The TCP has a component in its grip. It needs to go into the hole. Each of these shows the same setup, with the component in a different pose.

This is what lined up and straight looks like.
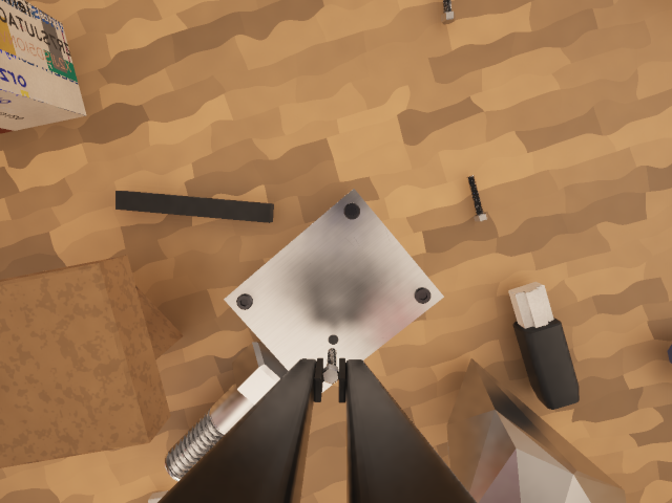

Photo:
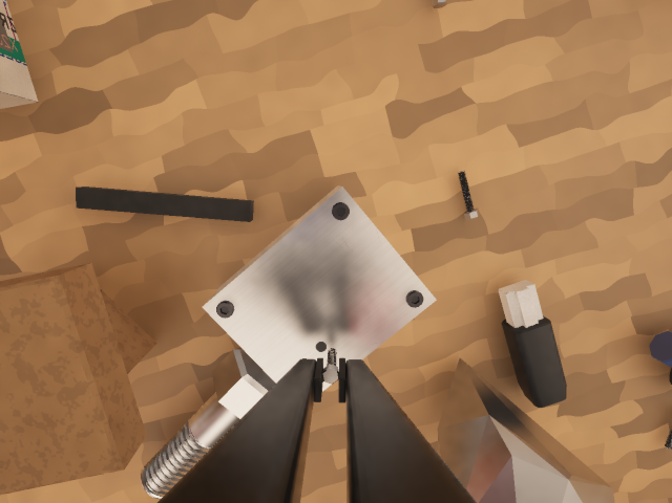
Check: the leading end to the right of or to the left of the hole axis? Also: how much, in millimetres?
right, 4 mm
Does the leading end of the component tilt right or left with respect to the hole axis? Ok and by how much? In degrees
right, 3.9 degrees
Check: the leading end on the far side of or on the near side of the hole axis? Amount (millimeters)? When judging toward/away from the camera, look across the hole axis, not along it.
0 mm
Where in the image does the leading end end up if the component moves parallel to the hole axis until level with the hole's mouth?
(331, 347)
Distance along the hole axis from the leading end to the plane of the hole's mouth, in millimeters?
4 mm
